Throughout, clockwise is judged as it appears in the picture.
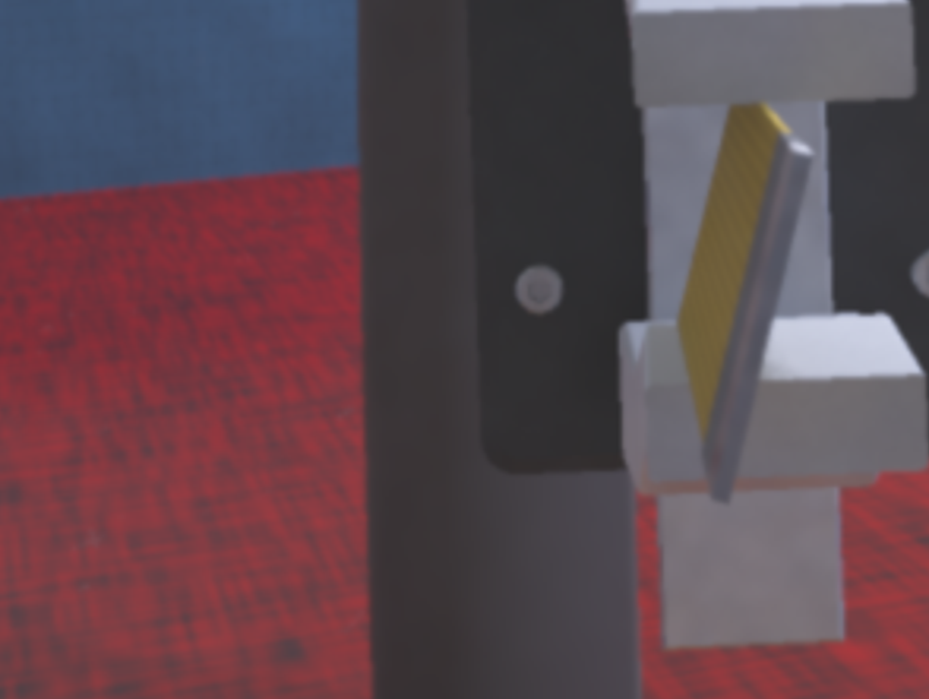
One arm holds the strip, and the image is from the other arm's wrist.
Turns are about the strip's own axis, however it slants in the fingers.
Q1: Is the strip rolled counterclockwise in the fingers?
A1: No

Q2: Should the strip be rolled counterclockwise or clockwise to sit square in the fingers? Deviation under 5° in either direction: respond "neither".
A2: Counterclockwise
